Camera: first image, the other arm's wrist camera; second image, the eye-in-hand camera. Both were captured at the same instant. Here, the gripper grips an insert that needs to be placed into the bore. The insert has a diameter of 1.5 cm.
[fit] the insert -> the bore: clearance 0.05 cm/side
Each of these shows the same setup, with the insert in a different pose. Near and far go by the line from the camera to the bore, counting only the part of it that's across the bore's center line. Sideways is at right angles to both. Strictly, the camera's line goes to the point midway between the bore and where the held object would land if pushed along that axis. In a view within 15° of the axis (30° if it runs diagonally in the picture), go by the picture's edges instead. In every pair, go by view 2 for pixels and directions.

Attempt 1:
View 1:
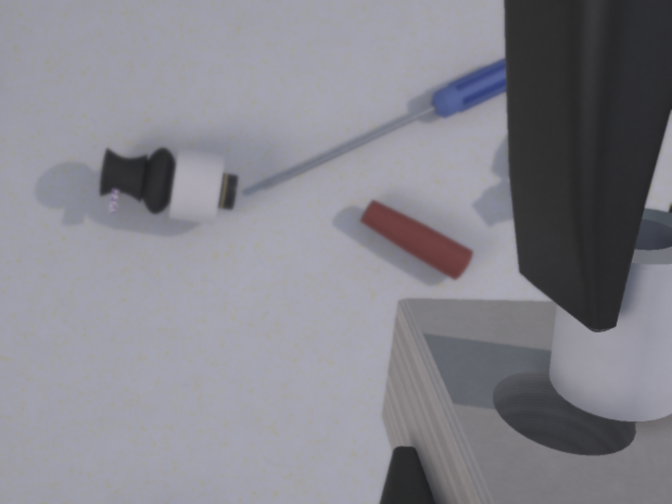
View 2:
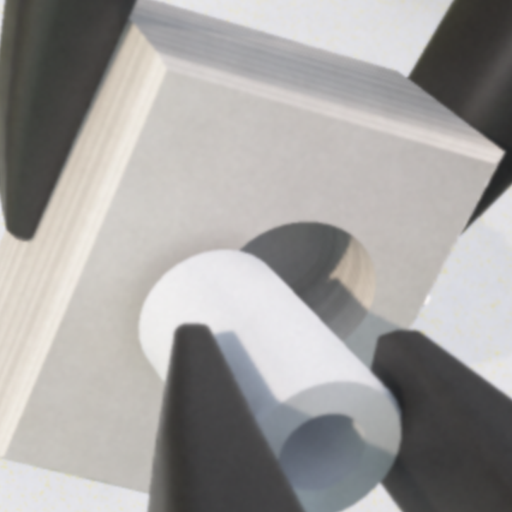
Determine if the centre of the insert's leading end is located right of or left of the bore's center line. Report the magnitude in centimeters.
Left, 0.83 cm
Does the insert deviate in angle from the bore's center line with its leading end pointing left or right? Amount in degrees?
Left, 6 degrees
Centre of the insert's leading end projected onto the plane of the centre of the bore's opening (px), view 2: (206, 309)

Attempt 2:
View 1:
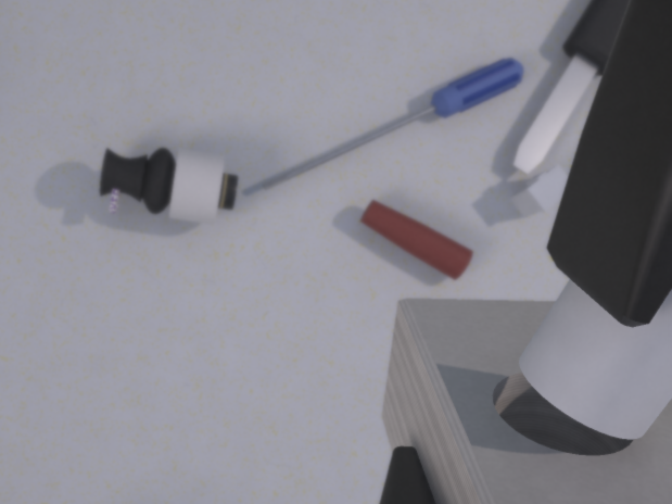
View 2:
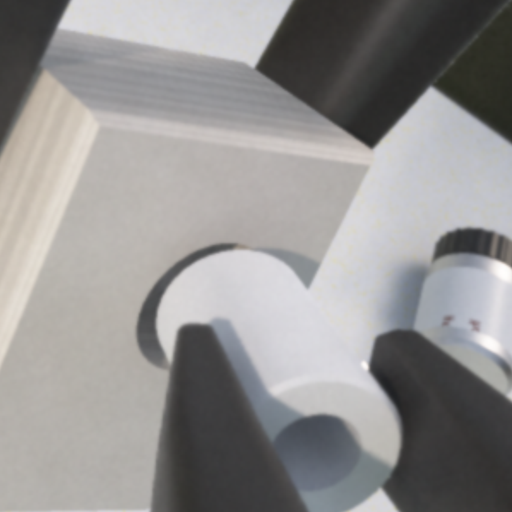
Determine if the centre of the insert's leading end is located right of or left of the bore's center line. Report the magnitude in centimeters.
Right, 0.14 cm
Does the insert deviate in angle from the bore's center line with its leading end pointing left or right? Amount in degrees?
Right, 9 degrees
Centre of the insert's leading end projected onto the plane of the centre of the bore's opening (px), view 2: (207, 292)

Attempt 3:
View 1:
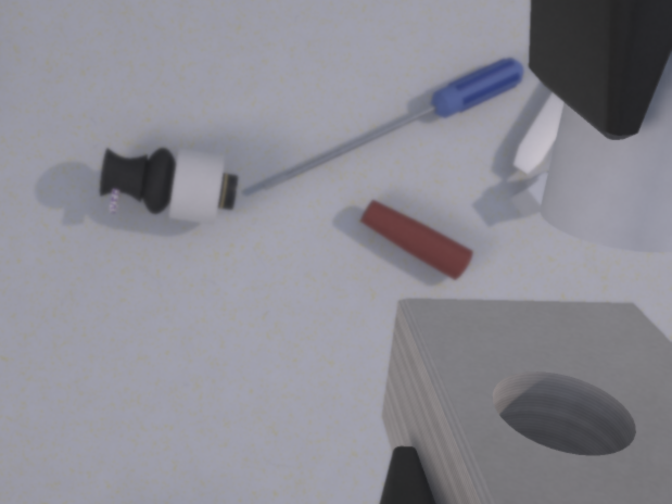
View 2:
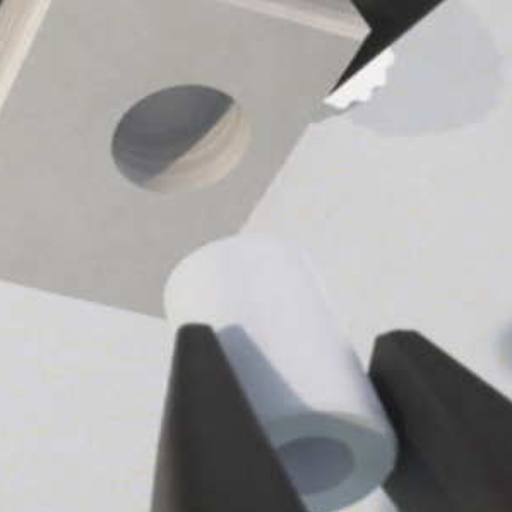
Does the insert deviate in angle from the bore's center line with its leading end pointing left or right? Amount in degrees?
0 degrees
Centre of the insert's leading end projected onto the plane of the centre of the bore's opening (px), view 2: (180, 139)
